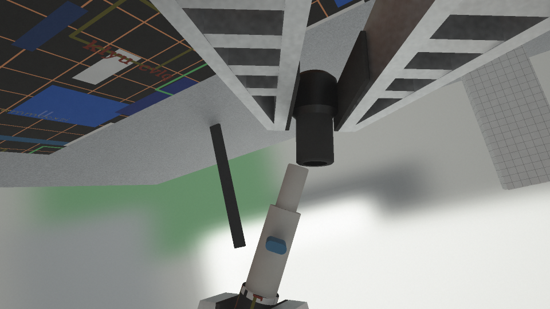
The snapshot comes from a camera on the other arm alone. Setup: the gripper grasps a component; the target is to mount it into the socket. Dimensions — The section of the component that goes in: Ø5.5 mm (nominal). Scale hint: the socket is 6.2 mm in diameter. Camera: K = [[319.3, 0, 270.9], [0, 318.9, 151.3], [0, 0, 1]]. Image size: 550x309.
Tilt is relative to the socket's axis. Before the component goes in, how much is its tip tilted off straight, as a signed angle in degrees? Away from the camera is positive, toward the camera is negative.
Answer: -5.2°
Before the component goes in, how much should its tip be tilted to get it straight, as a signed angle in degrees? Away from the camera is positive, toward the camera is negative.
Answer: +5.2°
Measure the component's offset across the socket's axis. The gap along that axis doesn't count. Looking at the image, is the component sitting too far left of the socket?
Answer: Yes
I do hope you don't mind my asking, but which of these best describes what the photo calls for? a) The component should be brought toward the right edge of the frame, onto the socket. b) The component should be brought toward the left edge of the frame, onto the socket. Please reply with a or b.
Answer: a
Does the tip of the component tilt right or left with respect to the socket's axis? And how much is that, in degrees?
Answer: 17.6° right
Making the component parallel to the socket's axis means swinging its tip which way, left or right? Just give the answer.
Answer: Left
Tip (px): [298, 166]
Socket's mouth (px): [315, 163]
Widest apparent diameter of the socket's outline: 24 px
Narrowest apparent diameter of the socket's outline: 5 px
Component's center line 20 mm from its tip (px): [275, 243]
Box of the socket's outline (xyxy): [302, 161, 327, 165]
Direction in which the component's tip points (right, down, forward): [0.30, -0.95, 0.10]
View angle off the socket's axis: 79.0°
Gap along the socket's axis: 1.0 mm
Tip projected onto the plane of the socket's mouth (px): [298, 162]
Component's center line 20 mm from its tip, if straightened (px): [299, 248]
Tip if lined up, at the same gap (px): [315, 167]
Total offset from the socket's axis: 4.4 mm
